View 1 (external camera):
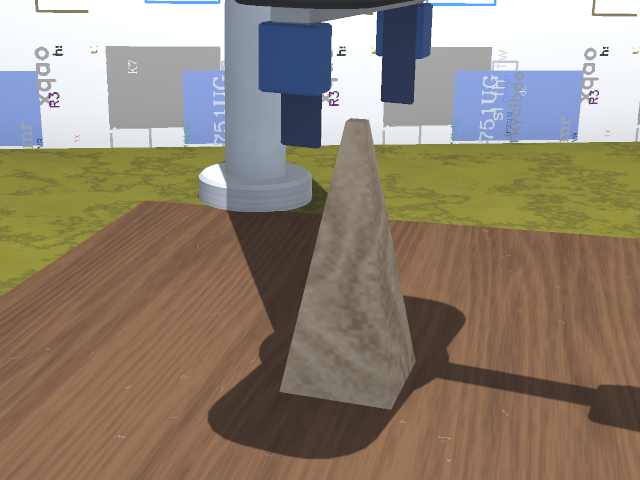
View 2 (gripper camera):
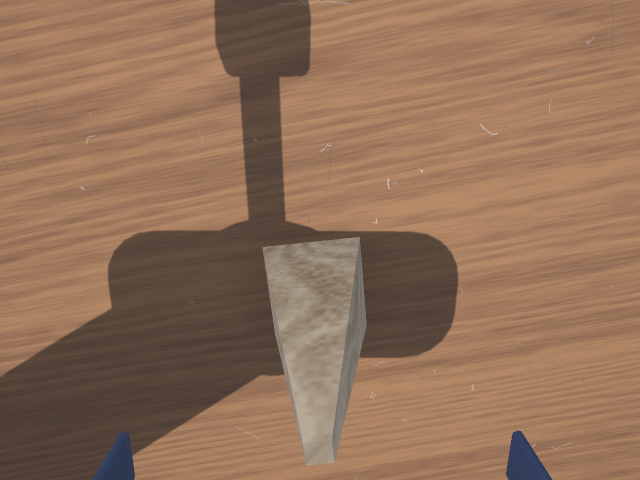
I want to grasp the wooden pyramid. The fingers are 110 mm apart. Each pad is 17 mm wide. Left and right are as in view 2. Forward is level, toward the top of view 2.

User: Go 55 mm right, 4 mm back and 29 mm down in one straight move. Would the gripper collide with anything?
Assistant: Yes
